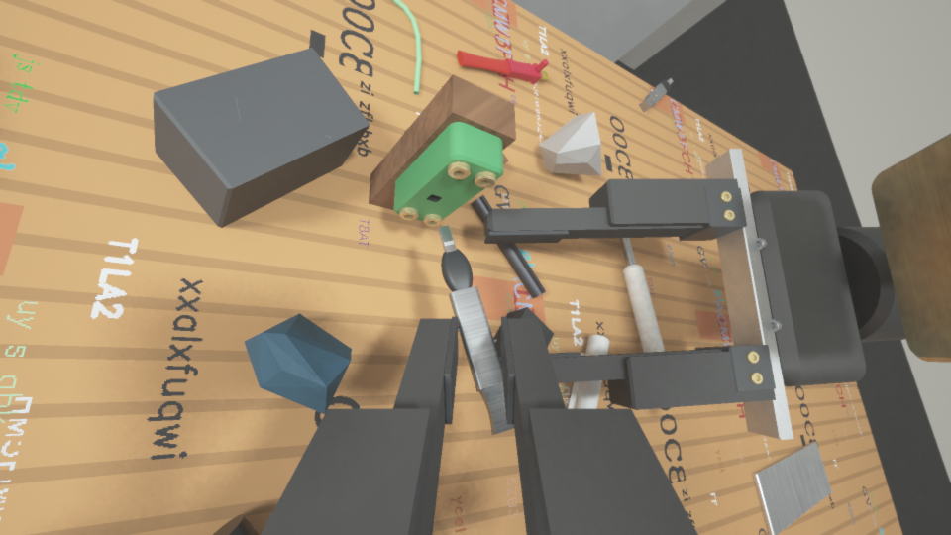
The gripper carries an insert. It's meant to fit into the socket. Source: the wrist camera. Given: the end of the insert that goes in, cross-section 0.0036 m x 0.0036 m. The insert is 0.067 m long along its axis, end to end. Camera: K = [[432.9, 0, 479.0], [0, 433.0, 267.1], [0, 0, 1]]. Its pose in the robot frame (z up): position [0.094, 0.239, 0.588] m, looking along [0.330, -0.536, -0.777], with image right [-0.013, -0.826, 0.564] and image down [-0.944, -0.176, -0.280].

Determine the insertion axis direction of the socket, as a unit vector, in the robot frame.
[1.00, 0.00, 0.00]
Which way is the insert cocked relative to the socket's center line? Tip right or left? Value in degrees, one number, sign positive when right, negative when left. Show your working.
Tip at (443, 228)
50 mm back along its center line: (488, 373)
If it were straight, that would be at (441, 381)
The difference has a component of 46.1 px right
At about 3.36 px/mm, that's 46.1 / 3.36 = 13.7 mm
Its rear end leans asin(13.7 / 50) = 16° that way, so its tip points left
Final answer: -16
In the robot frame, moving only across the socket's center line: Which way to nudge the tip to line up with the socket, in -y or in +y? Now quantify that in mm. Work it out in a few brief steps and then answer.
Move right ≈ -3.4 mm, along [0.00, -0.88, 0.48]
Move away from the camera ≈ -0.4 mm, along [0.00, -0.48, -0.88]
y: -3.4 × -0.88 + -0.4 × -0.48 = 3.2 mm
Final answer: +y, 3.2 mm
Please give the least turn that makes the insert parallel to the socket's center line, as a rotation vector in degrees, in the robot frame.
[0, -11, -12]
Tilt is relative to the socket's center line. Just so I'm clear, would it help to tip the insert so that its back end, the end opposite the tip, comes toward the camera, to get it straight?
No
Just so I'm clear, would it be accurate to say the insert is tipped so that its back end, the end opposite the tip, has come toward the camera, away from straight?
Yes
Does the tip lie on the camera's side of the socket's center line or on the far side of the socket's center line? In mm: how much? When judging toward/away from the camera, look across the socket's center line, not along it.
far side, 0.4 mm
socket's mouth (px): (434, 198)
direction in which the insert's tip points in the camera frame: [-0.29, -0.89, 0.35]
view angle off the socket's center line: 62 degrees
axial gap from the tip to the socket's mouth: 11.0 mm
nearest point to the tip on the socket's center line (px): (433, 227)
